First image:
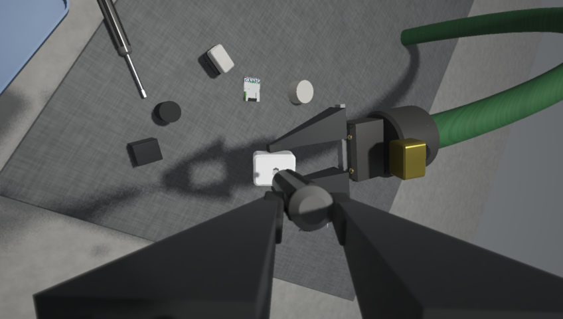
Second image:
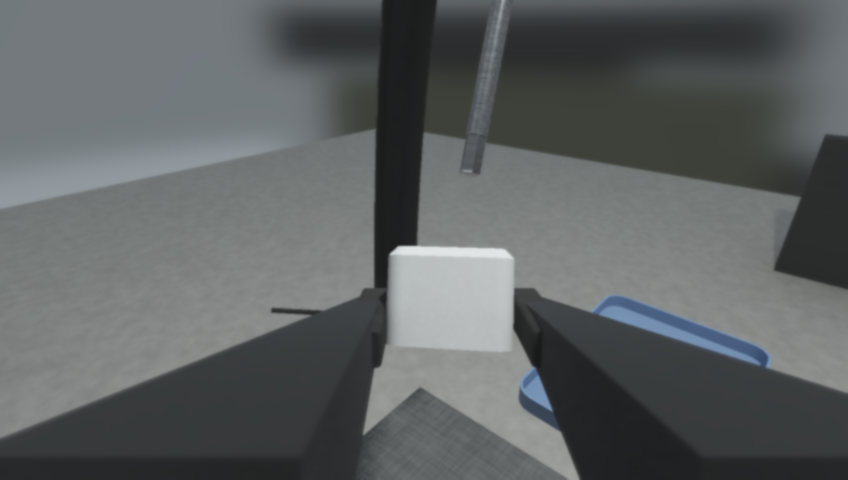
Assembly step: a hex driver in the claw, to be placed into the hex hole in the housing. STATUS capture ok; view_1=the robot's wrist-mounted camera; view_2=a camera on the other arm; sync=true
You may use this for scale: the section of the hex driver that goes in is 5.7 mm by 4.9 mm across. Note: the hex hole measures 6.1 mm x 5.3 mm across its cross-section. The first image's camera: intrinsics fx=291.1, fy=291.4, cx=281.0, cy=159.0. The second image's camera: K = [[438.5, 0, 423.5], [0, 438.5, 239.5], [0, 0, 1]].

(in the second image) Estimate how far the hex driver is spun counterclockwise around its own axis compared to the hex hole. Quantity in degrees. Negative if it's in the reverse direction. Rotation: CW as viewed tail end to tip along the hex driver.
-15

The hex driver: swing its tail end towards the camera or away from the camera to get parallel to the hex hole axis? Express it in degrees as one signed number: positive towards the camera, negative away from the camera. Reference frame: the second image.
-1

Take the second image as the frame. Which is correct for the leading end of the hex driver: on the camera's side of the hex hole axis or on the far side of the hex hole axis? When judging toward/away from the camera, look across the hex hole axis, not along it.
Far side

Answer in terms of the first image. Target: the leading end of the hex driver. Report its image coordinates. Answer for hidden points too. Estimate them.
[275, 173]

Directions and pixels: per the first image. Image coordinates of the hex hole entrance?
[275, 170]

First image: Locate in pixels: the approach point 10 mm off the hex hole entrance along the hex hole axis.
[276, 173]

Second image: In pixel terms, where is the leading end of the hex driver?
[469, 174]

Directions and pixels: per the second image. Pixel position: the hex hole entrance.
[453, 252]

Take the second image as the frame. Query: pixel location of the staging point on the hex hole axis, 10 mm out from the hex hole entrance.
[454, 213]

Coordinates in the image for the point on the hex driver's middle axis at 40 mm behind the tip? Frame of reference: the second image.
[496, 30]

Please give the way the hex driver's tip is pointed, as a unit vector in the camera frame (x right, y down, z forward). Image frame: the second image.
[-0.19, 0.98, -0.07]

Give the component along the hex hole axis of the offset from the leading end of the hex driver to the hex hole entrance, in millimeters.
20.9 mm

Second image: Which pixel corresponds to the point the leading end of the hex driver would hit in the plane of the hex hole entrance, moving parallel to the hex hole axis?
[467, 253]

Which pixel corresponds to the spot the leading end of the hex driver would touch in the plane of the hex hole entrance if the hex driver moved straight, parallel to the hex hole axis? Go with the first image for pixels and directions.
[273, 167]
